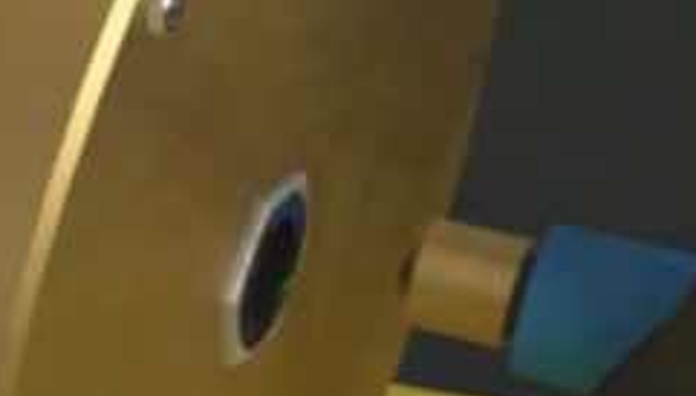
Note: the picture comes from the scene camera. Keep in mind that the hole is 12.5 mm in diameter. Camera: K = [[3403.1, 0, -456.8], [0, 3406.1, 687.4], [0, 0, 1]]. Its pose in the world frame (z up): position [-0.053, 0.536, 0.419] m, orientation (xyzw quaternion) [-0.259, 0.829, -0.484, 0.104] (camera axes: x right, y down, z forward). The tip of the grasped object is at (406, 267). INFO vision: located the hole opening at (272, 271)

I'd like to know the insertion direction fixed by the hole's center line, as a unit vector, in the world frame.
[1.00, 0.00, 0.00]
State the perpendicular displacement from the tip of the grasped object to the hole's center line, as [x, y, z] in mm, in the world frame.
[0.0, 5.6, -2.6]
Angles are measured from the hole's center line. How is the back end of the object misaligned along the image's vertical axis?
Tilted up
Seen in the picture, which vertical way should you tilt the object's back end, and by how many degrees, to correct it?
Down, 2°
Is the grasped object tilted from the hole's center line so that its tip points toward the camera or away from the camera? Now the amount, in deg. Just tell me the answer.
Toward, 5°
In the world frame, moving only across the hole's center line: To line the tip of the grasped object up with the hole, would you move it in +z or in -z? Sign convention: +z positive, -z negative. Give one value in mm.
-2.6
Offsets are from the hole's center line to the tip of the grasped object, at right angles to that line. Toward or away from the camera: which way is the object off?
Away from the camera
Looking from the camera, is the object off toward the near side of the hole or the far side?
Far side
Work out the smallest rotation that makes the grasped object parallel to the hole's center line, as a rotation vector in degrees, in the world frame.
[0, 0, -6]
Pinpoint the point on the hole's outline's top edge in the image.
(290, 216)
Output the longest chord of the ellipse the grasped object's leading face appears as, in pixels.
77 px
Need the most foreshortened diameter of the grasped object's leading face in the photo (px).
11 px
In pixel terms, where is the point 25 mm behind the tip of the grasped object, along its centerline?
(636, 324)
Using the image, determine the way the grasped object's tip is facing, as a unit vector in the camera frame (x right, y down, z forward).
[-0.89, -0.29, 0.34]
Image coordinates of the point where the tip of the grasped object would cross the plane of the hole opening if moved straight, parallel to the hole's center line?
(295, 234)
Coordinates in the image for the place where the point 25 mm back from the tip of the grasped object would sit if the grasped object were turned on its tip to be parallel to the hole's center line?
(630, 332)
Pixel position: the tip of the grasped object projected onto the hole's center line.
(384, 304)
